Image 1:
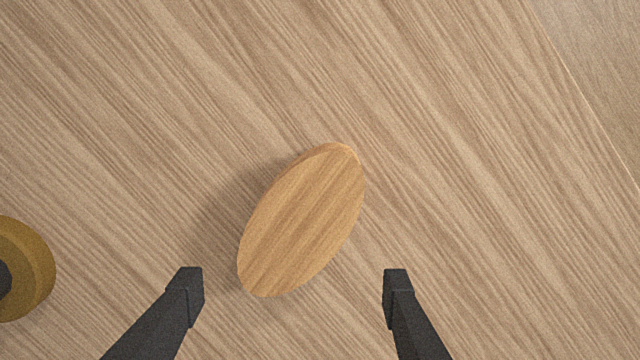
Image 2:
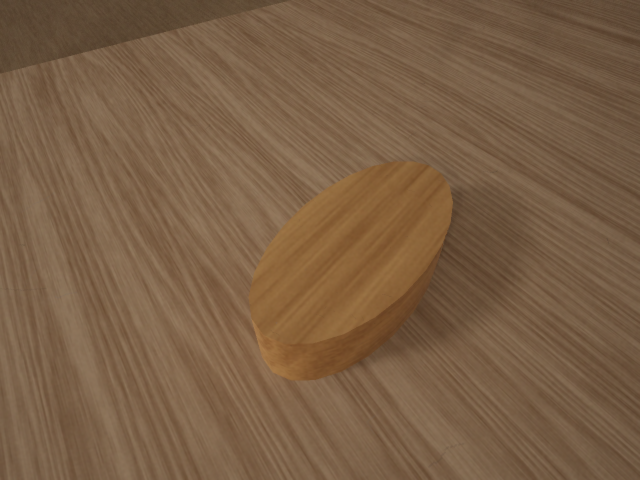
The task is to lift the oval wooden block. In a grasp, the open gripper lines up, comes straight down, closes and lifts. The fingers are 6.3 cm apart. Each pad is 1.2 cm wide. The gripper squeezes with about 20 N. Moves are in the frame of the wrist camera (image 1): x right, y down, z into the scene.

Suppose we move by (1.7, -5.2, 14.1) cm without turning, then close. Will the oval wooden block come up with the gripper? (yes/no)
no
